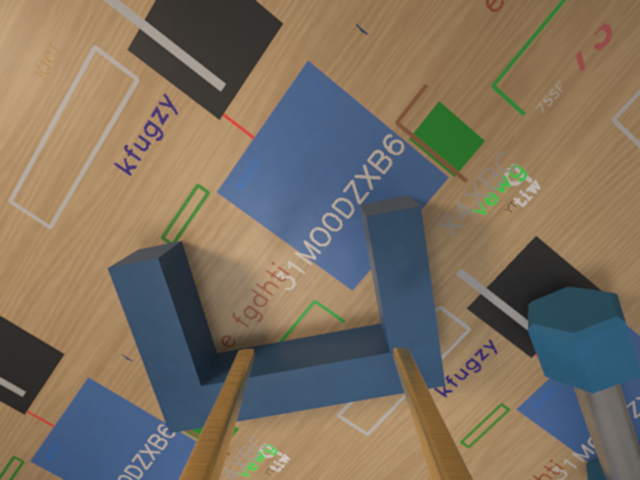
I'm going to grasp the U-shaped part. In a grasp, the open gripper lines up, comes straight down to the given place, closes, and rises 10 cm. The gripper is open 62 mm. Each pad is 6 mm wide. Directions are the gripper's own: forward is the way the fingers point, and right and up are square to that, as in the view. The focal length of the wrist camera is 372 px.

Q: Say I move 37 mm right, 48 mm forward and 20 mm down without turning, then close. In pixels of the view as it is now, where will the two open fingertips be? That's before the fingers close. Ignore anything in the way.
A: (333, 337) and (439, 336)

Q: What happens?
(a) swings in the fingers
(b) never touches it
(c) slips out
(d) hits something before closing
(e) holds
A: e
